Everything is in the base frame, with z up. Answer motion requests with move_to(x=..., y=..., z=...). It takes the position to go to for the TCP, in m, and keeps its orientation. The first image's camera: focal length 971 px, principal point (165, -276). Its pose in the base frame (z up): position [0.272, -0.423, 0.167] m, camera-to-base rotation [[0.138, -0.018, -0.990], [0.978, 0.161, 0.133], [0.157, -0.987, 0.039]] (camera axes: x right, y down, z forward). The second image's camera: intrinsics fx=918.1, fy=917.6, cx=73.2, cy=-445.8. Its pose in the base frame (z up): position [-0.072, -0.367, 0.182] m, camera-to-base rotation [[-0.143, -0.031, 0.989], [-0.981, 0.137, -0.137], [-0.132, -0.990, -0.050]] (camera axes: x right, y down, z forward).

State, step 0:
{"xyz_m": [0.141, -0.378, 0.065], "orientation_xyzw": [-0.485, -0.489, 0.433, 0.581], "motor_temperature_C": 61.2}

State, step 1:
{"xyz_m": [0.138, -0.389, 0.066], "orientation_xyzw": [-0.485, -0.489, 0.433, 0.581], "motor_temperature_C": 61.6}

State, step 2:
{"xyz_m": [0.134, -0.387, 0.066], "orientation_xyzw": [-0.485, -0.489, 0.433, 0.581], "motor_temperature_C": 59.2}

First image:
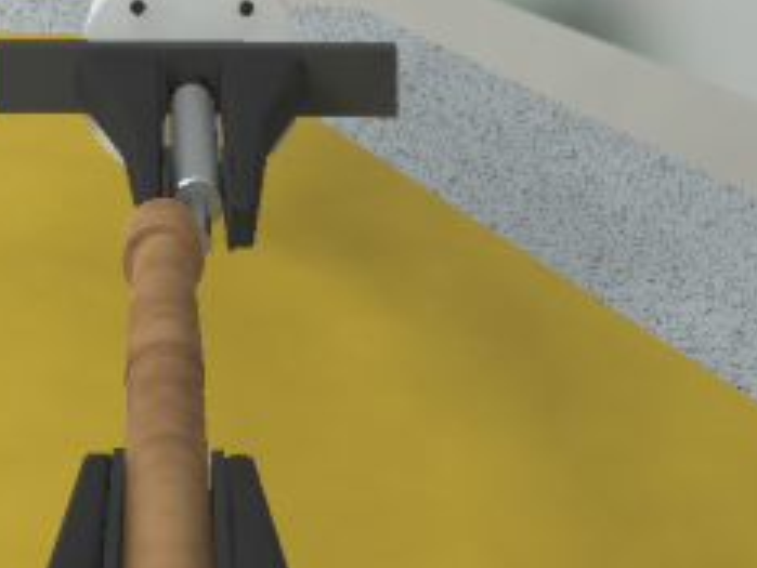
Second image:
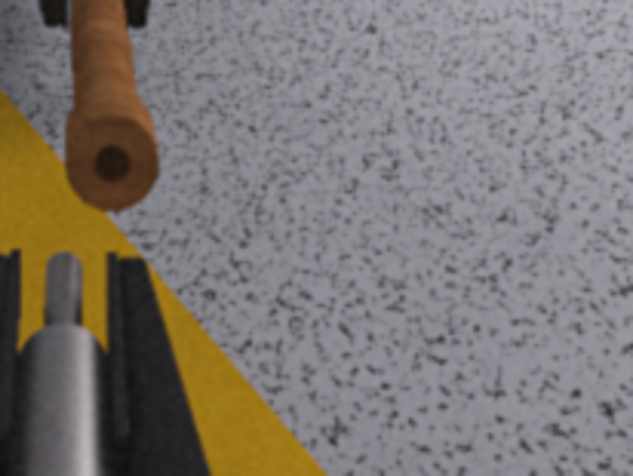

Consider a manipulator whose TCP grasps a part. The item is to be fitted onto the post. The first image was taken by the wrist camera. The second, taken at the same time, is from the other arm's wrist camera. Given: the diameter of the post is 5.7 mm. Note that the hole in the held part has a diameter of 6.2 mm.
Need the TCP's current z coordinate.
0.066
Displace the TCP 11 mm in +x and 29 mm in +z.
move_to(x=0.145, y=-0.387, z=0.095)
